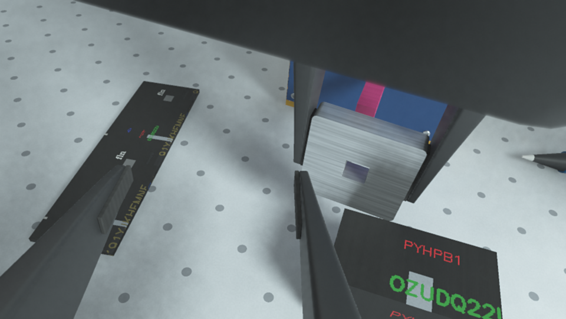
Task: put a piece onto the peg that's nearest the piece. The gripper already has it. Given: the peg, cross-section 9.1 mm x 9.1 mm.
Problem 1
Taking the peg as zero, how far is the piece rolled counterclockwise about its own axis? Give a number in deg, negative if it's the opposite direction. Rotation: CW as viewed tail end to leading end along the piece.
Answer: -2.0

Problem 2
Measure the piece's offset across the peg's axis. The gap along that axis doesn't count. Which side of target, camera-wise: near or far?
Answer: Near.

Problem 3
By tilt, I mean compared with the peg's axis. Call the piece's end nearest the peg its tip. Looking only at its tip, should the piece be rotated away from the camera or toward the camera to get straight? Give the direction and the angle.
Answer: Away from the camera, 1.7°

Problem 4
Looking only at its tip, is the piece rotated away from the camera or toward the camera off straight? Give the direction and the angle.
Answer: Toward the camera, 1.7°

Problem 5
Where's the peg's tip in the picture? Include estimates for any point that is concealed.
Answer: (364, 114)

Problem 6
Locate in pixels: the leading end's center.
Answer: (360, 156)

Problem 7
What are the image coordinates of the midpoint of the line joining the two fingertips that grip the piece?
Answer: (353, 178)

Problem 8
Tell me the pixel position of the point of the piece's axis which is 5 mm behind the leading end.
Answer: (358, 164)

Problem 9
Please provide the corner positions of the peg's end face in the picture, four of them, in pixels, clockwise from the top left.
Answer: (357, 103), (376, 108), (371, 124), (353, 118)

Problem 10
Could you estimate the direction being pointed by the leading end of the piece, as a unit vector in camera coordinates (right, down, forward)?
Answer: [0.36, -0.65, 0.67]

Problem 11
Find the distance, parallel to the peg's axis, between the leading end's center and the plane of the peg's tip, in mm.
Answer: 32.4 mm

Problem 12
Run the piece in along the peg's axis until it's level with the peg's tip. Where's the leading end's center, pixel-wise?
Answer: (376, 112)

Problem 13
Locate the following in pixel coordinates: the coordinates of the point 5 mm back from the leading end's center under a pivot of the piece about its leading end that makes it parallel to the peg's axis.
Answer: (358, 164)

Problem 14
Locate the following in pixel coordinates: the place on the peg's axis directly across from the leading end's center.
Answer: (347, 157)
